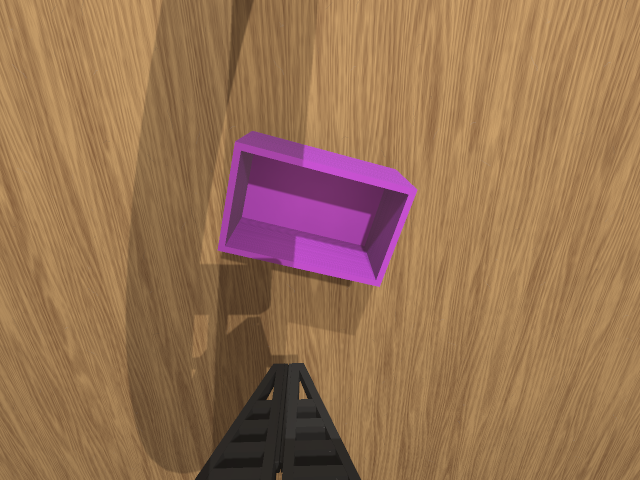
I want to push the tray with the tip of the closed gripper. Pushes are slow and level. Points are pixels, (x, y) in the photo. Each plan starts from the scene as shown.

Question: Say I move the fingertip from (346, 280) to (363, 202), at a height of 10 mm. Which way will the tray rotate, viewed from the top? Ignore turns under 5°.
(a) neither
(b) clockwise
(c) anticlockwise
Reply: c

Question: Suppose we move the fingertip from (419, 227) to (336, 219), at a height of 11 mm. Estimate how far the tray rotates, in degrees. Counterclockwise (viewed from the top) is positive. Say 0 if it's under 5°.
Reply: -15

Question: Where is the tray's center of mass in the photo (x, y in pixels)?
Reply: (314, 204)

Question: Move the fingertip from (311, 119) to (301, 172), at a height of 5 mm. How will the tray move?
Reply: It slides, and turns counterclockwise by about 15° (seen from above).

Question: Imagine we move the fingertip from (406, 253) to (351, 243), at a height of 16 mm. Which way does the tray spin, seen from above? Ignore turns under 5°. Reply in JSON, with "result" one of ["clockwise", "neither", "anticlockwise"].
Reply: {"result": "clockwise"}

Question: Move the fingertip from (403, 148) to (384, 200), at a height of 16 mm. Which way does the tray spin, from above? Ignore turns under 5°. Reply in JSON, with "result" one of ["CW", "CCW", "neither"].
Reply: {"result": "CW"}
